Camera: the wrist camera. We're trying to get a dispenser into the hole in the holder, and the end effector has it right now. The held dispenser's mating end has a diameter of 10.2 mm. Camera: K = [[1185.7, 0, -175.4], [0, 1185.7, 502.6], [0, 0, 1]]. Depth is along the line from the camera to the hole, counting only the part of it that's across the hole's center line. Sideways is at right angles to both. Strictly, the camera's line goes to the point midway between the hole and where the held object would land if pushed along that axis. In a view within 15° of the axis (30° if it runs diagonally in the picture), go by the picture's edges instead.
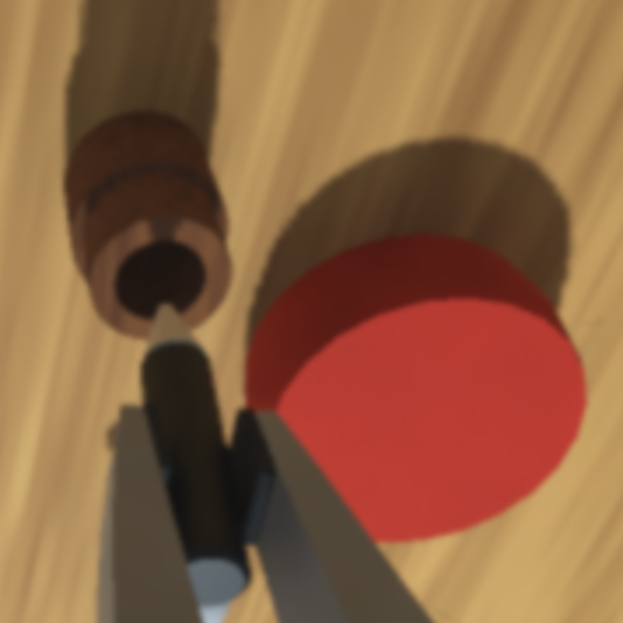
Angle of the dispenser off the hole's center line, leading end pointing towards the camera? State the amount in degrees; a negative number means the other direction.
+3

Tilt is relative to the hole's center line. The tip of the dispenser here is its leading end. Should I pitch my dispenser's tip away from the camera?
Yes.

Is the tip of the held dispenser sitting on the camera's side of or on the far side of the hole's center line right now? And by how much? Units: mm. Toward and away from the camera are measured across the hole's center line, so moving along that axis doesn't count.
far side, 0.4 mm

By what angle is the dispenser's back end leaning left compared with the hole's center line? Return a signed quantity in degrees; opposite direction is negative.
+3

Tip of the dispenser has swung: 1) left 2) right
2

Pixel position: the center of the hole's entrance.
(160, 281)

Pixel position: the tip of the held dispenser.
(165, 309)

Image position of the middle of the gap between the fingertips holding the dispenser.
(188, 440)

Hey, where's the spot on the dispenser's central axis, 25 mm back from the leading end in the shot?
(180, 405)

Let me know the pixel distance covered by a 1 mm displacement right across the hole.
6.4

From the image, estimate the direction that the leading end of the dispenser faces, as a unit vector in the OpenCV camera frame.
[0.12, -0.67, 0.73]

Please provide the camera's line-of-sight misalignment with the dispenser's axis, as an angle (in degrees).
33°

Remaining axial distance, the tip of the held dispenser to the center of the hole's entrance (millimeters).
8.5 mm

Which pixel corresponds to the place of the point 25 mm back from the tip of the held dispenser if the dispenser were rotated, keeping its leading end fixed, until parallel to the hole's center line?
(186, 395)

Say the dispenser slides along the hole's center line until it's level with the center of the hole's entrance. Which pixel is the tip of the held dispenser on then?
(159, 284)

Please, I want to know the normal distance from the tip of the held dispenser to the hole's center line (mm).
0.5 mm

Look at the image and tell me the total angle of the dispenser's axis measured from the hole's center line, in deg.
4°
